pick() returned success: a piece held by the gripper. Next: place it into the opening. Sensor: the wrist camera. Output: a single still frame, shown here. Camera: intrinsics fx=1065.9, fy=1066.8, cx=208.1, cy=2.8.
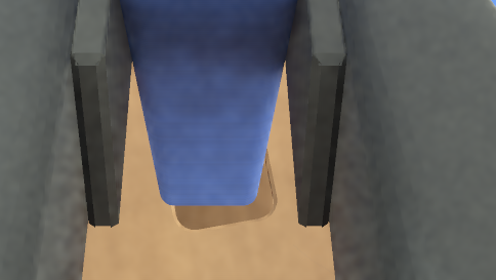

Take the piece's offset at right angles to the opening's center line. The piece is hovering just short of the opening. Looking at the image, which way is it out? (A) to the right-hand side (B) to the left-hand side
B

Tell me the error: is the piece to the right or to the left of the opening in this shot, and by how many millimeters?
To the left, 1.2 millimeters

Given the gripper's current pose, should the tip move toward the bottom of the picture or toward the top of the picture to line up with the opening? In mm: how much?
Up, 1.2 mm

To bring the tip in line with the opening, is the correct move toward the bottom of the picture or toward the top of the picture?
Up

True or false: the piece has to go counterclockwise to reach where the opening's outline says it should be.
True.

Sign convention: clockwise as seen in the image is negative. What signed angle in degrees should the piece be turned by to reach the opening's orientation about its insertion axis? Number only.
10
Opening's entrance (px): (219, 174)
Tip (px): (208, 157)
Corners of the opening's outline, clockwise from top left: (162, 136), (258, 119), (277, 214), (178, 232)
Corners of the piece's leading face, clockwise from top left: (161, 110), (256, 110), (257, 205), (159, 205)
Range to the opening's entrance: 12.3 cm

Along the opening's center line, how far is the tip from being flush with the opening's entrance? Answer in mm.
Hard to tell from nearly end-on: probably 7 to 20 mm. A look from the side would help.
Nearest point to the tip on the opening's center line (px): (220, 146)
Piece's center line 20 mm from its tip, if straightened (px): (208, 101)
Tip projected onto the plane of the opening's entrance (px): (208, 185)
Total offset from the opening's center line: 1.7 mm
